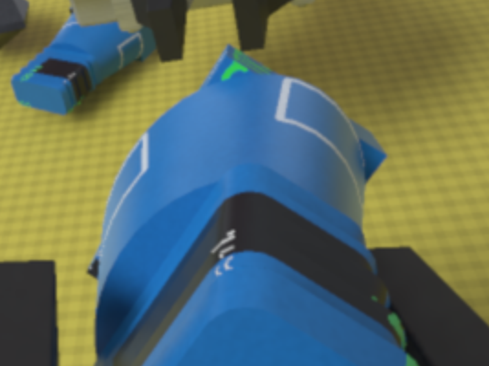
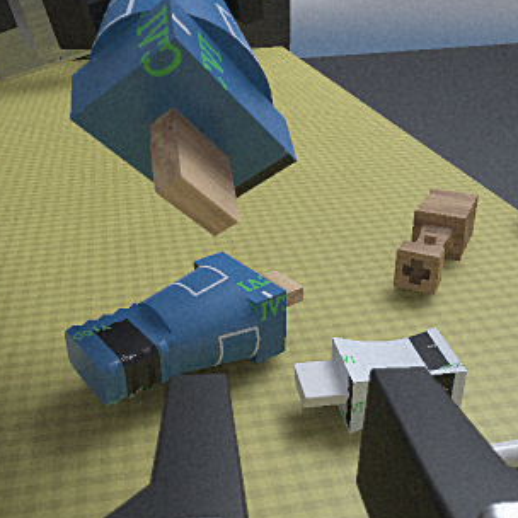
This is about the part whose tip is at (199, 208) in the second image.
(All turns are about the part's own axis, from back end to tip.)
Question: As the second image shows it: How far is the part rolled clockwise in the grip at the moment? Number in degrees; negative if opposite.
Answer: -31
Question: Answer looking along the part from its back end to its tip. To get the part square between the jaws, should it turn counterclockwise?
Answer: yes
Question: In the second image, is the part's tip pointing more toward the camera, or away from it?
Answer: toward
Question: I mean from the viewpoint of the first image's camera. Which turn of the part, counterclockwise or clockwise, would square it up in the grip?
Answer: counterclockwise
